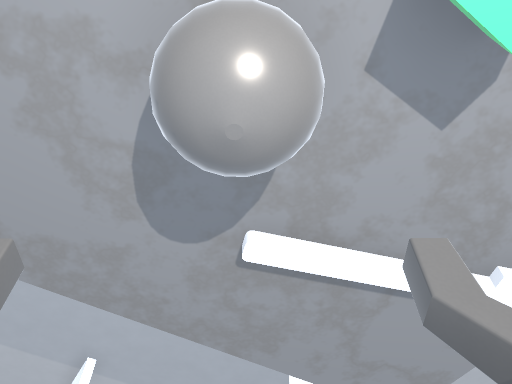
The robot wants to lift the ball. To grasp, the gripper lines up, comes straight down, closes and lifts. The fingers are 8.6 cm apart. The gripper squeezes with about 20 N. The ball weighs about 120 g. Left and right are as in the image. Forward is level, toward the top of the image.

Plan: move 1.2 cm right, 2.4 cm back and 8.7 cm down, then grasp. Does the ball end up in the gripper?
No
